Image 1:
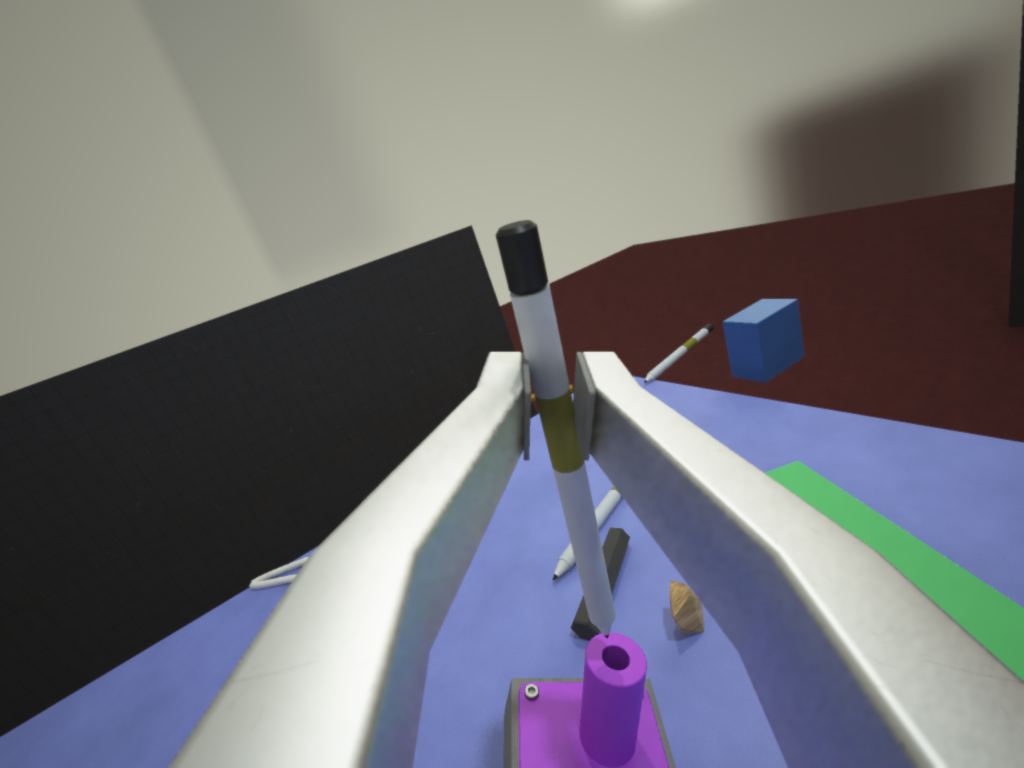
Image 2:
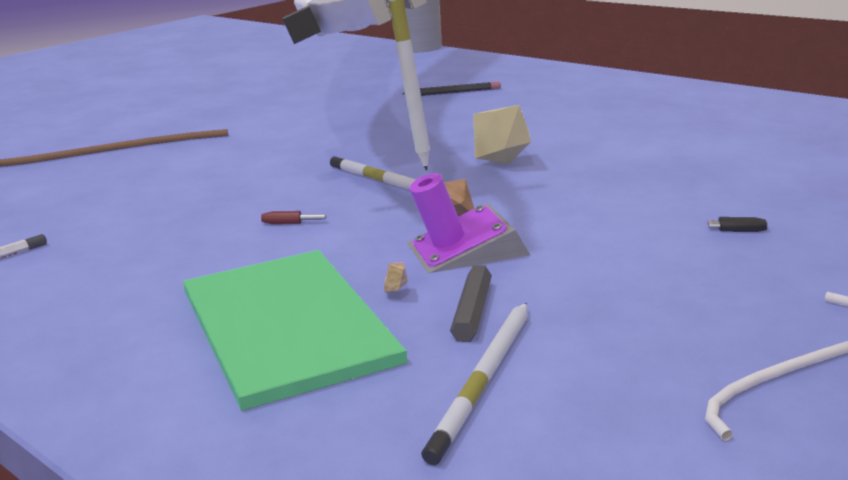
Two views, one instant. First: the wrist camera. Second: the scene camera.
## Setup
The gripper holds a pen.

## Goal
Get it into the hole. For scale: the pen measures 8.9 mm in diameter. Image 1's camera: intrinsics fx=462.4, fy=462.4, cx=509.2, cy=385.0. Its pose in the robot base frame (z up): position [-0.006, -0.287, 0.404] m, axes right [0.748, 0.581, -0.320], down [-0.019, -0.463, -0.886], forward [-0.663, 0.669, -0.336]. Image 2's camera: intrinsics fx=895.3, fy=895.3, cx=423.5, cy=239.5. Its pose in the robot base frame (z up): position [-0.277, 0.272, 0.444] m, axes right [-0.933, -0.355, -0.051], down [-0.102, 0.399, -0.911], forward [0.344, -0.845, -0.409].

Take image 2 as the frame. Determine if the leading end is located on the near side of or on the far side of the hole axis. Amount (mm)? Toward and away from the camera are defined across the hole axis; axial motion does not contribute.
near side, 1.3 mm

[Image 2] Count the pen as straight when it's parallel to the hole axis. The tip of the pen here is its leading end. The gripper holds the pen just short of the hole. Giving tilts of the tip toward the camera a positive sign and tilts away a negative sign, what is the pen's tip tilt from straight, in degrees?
+10°

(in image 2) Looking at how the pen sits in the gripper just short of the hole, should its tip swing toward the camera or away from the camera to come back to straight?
Its tip should swing 10° away from the camera.

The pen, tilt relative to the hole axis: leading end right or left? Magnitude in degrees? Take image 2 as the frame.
left, 12°

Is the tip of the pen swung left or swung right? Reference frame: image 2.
It's swung left.
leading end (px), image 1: x=607, y=637
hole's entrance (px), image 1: x=615, y=657
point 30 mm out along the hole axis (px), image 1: x=623, y=590
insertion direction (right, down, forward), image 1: [0.00, 0.93, 0.36]
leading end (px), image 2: x=426, y=170
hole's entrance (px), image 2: x=425, y=182
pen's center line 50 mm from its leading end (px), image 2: x=411, y=88
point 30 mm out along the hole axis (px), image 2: x=407, y=139
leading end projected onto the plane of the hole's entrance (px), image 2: x=430, y=180
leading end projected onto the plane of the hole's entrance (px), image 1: x=605, y=652

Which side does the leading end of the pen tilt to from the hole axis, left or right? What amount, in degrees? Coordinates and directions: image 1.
right, 11°

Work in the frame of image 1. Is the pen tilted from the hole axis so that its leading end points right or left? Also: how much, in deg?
right, 11°
